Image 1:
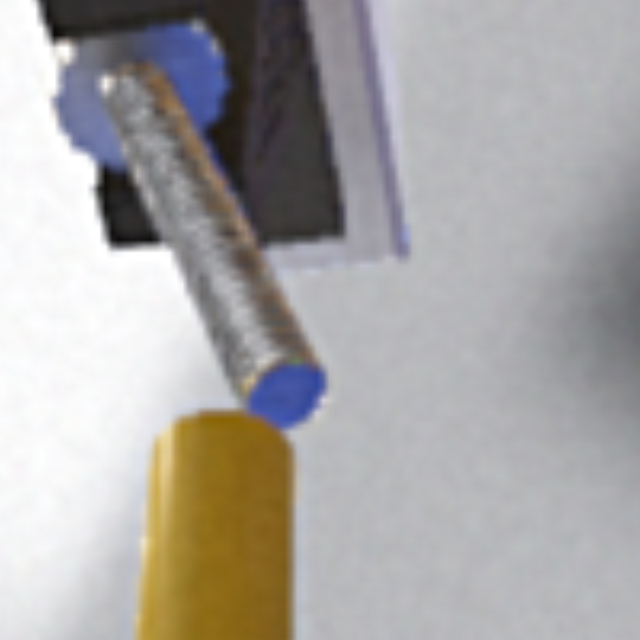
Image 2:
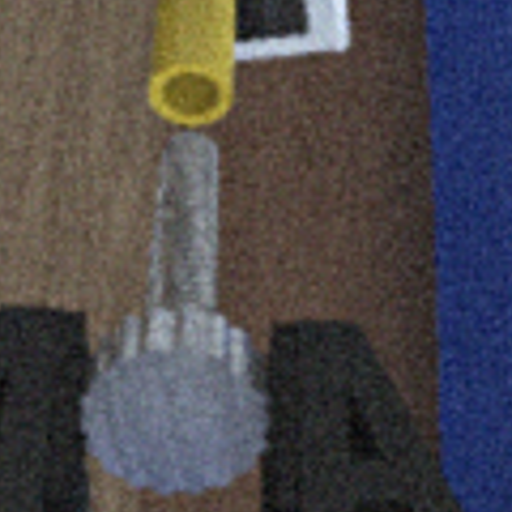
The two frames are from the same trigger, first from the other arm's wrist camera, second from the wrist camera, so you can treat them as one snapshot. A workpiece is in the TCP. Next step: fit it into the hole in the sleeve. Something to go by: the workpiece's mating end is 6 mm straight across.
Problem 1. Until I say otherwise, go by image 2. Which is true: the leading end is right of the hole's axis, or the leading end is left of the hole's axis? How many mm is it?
0.2 mm right
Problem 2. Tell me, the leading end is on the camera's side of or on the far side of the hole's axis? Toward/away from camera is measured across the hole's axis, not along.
far side
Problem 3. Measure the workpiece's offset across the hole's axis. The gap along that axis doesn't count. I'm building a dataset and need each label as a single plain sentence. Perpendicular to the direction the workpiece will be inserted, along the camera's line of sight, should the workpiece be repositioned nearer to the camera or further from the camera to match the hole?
It should be repositioned nearer to the camera.
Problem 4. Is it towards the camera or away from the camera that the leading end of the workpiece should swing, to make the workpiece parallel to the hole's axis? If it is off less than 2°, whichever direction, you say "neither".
towards
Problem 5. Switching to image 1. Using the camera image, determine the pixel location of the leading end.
(286, 398)
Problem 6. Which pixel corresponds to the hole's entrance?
(222, 461)
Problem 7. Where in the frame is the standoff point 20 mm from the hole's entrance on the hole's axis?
(232, 253)
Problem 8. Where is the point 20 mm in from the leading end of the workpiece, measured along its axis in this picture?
(200, 221)
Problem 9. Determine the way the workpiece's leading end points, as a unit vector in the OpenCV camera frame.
[0.30, 0.63, -0.71]
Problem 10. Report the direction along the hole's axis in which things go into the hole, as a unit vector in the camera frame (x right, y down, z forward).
[-0.01, 0.70, -0.72]
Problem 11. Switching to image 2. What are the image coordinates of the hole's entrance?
(190, 94)
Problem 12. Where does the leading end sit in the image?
(189, 155)
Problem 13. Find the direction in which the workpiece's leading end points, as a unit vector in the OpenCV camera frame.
[-0.03, -0.44, 0.90]
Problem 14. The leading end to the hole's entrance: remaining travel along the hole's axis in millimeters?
5.2 mm
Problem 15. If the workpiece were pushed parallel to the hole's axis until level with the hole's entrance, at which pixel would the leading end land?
(191, 120)
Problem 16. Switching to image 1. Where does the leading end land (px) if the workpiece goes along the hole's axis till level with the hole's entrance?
(285, 457)
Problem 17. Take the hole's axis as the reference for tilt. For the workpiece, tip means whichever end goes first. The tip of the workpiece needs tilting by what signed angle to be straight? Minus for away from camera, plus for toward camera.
-3°
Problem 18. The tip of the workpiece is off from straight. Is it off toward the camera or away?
toward
